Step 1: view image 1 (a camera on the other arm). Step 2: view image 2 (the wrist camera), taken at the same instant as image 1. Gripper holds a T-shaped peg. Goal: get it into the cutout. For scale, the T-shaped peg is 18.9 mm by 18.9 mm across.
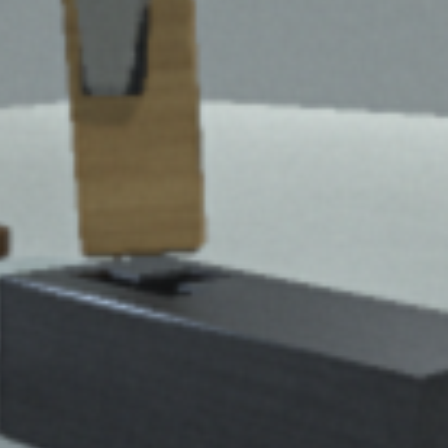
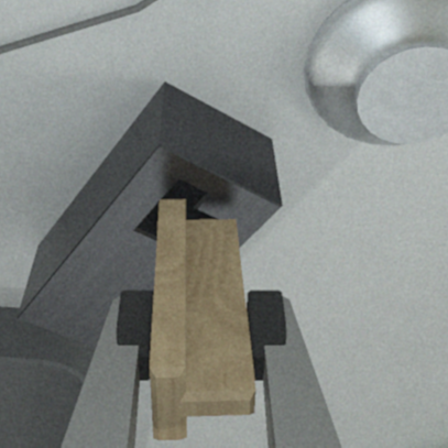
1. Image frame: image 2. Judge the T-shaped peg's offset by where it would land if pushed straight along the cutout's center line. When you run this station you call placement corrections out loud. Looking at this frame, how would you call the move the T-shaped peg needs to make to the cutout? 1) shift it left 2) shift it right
1
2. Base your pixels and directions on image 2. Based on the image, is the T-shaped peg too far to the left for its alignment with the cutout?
No
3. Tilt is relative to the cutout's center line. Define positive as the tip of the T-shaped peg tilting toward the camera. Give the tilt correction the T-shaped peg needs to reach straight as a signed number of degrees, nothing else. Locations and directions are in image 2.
7
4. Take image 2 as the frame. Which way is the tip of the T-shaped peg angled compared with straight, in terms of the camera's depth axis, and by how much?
Away from the camera, 7°
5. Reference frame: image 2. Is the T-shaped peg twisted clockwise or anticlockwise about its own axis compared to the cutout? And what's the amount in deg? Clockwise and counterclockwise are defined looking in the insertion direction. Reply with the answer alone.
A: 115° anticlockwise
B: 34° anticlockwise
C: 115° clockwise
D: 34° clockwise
B
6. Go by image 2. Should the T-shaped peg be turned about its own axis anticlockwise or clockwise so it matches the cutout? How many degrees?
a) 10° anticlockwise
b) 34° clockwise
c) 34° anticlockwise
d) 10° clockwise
b
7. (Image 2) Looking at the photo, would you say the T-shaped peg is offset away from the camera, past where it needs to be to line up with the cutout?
No
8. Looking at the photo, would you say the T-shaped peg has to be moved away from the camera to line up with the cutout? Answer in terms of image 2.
Yes
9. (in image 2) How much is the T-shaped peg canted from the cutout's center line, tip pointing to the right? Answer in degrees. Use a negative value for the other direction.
-1
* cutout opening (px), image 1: (166, 278)
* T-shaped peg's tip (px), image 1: (151, 249)
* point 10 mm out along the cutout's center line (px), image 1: (170, 215)
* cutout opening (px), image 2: (191, 222)
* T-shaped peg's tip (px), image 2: (198, 226)
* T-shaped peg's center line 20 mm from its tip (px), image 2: (200, 289)
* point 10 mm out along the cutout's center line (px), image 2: (191, 253)
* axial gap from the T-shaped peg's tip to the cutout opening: 4.2 mm
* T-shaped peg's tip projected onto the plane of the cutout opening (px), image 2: (198, 214)
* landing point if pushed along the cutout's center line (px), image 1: (150, 275)
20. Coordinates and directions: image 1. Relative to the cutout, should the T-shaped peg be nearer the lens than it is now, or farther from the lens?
Nearer
